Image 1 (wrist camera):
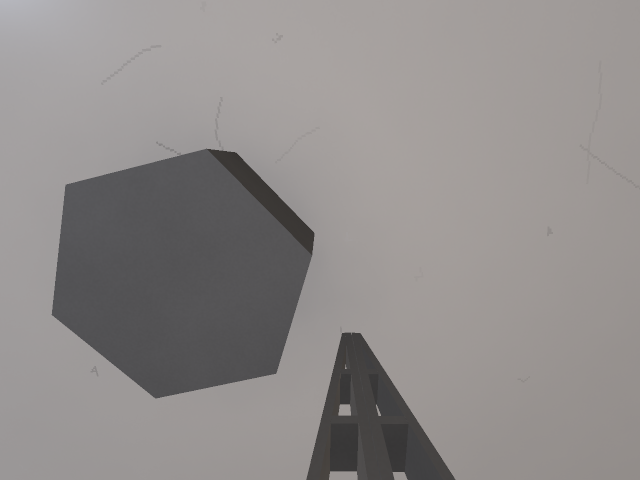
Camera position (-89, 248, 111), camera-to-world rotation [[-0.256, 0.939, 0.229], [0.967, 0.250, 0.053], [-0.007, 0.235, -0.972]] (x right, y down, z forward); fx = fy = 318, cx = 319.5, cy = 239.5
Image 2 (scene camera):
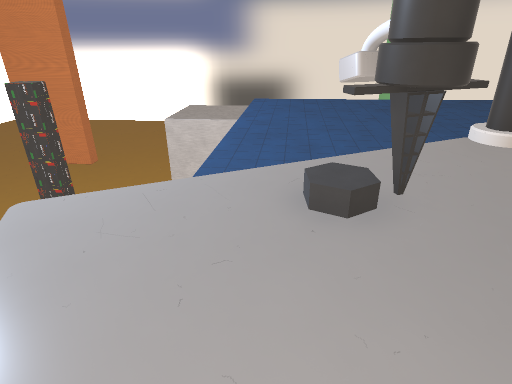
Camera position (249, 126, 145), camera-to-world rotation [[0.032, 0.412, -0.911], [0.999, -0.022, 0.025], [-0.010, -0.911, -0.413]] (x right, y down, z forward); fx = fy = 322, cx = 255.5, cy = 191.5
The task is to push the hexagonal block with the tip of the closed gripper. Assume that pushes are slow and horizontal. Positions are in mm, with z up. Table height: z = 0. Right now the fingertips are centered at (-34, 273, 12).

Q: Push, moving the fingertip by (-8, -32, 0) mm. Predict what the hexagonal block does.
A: It slides along with almost no turn.

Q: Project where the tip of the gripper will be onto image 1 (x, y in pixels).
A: (266, 297)
